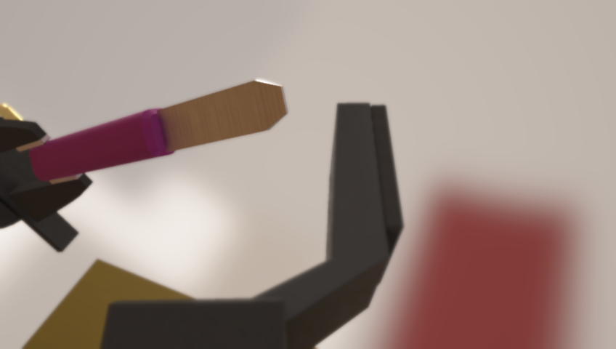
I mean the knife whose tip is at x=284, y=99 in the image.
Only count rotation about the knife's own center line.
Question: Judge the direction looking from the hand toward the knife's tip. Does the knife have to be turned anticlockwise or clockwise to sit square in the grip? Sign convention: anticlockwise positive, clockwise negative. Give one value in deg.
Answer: -32
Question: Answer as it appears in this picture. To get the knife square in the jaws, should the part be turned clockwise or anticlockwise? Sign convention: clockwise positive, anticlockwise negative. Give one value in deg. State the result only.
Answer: -32
